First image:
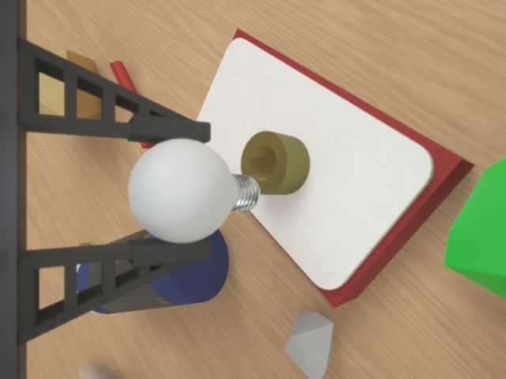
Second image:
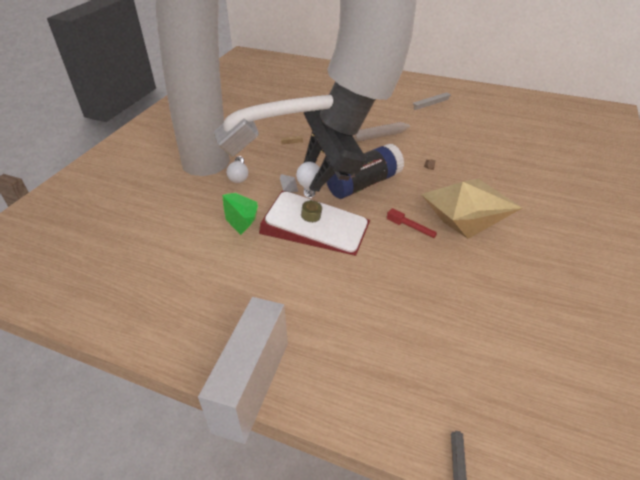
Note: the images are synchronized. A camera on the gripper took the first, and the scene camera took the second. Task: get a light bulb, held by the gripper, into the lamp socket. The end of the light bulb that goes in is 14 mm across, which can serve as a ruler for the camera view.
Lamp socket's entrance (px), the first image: (262, 162)
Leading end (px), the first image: (245, 193)
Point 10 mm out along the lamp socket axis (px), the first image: (244, 160)
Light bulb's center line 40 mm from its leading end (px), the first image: (160, 189)
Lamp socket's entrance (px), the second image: (312, 206)
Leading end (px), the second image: (309, 194)
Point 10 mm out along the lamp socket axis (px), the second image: (313, 200)
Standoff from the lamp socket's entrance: 10.1 mm
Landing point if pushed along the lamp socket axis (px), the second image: (308, 200)
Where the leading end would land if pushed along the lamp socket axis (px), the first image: (263, 193)
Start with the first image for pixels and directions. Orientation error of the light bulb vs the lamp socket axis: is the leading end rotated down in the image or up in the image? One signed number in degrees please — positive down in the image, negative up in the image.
2
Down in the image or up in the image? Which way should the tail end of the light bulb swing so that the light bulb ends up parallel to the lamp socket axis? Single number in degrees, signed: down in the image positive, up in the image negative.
2
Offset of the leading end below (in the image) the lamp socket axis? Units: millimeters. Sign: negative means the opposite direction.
12.3
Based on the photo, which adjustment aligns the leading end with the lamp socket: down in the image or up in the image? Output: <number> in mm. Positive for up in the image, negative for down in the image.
12.3
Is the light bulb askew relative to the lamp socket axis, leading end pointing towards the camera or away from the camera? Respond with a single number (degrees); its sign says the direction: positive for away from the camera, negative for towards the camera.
9
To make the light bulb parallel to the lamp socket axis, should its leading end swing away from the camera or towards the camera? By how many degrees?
Towards, 9 degrees
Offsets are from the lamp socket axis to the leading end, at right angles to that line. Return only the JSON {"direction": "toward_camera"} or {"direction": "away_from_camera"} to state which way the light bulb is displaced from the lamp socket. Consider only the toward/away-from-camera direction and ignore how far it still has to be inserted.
{"direction": "toward_camera"}
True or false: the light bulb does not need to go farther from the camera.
False
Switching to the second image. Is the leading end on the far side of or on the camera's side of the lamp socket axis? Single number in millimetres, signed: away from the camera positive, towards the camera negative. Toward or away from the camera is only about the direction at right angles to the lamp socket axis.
11.1
